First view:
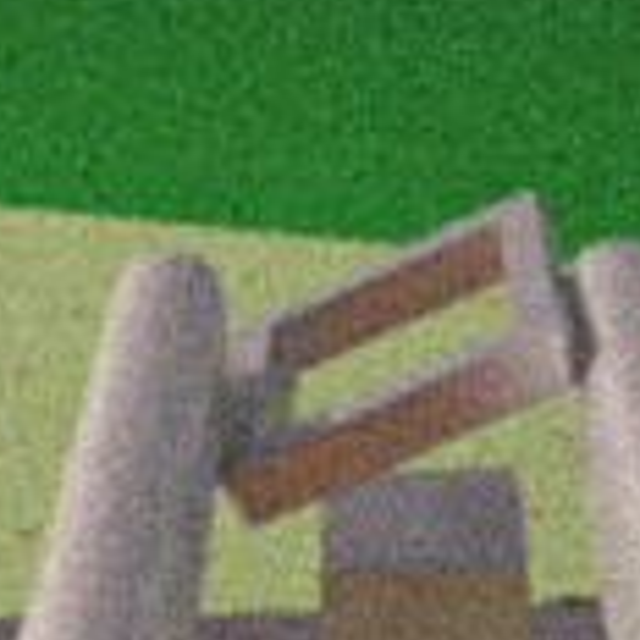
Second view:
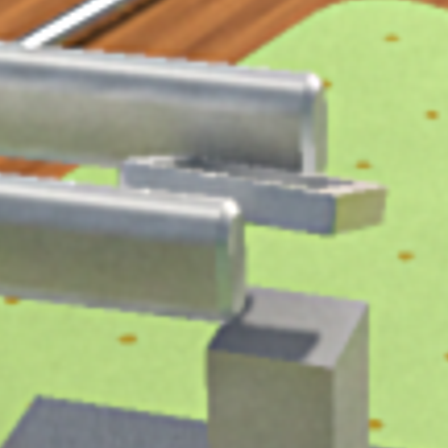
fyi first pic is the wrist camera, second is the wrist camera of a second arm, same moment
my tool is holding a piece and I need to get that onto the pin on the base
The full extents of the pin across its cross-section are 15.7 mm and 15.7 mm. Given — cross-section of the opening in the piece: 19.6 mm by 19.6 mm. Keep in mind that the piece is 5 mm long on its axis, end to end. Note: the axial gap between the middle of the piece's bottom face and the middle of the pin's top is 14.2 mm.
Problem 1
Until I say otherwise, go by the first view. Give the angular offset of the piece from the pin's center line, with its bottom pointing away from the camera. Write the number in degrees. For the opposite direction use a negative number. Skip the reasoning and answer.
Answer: -1
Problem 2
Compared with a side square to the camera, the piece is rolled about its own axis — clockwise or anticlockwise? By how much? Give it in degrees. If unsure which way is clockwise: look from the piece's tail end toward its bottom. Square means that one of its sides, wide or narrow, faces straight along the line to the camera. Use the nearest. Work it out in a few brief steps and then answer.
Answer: Across its bottom, its midline runs from [254, 449] to [572, 305]
Square to the camera, that would run from [255, 463] to [566, 293]
So it's rolled about 11° clockwise
=> clockwise, 11°
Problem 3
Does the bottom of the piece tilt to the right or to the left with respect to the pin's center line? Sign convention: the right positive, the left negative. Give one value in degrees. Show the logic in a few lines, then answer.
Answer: Bottom at [411, 378]
10 mm back along its center line: [350, 264]
If it were straight, that would be at [409, 252]
The difference has a component of 59.3 px to the left
At about 13.9 px/mm, that's 59.3 / 13.9 = 4.3 mm
Its tail end leans asin(4.3 / 10) = 25° that way, so its bottom points to the right
=> 25
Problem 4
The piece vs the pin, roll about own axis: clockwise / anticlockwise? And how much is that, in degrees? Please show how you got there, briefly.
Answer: Across its bottom, its midline runs from [254, 449] to [572, 305]
Matched to the pin, that would run from [254, 449] to [572, 305]
So it's rolled about 0°
=> 0°
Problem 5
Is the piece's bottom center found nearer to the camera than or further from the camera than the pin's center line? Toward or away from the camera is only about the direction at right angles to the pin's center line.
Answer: nearer
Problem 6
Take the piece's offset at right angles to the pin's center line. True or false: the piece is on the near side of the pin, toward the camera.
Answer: True
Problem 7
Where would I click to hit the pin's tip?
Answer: [422, 518]
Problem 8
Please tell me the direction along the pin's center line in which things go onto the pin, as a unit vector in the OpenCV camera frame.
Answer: [0.01, 0.95, 0.32]
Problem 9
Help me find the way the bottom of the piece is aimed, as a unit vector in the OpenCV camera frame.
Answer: [0.44, 0.86, 0.28]
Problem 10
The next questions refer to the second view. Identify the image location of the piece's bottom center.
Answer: [252, 213]
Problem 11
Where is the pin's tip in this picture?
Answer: [287, 325]
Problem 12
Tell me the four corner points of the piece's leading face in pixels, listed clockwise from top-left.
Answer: [112, 202], [180, 192], [385, 225], [331, 237]
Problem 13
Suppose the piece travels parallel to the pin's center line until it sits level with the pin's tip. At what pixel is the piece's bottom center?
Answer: [255, 317]
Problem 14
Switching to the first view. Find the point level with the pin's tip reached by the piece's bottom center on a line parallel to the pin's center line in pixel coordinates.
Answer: [414, 547]
